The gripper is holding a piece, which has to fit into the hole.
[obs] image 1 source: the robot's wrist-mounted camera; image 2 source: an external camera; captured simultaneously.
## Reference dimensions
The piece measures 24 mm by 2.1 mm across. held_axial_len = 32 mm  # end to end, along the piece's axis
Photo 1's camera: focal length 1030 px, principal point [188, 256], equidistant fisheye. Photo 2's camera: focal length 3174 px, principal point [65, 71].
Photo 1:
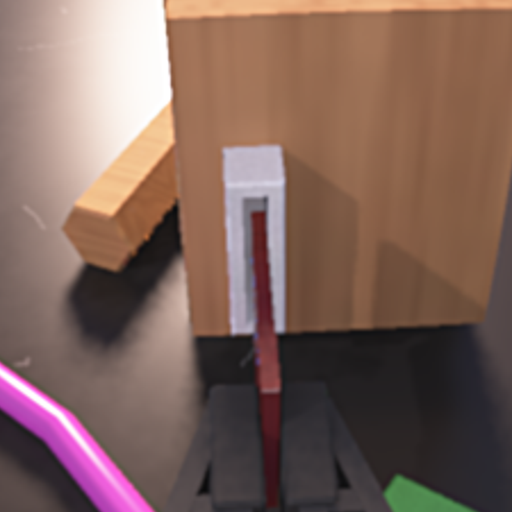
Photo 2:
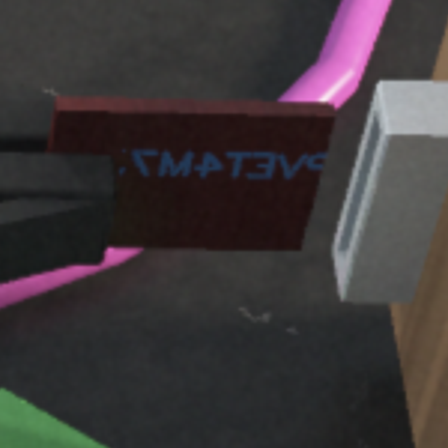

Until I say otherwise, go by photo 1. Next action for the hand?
Shift the piece 0.27 cm farther from the camera. Then push it straight in.
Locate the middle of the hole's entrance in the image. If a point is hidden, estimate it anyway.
[256, 264]
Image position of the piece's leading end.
[259, 274]
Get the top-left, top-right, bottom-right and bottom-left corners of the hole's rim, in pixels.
[241, 197], [268, 196], [269, 323], [246, 324]
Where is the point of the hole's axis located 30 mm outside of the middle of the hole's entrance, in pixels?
[266, 421]
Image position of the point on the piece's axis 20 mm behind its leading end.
[266, 380]
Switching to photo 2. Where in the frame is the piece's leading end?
[318, 178]
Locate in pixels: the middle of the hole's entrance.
[358, 193]
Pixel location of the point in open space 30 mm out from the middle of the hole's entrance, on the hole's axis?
[104, 188]
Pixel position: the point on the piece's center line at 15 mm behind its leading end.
[190, 176]
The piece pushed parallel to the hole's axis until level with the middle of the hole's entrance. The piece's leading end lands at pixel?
[362, 179]
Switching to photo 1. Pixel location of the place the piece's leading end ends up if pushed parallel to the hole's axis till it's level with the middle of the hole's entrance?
[257, 250]
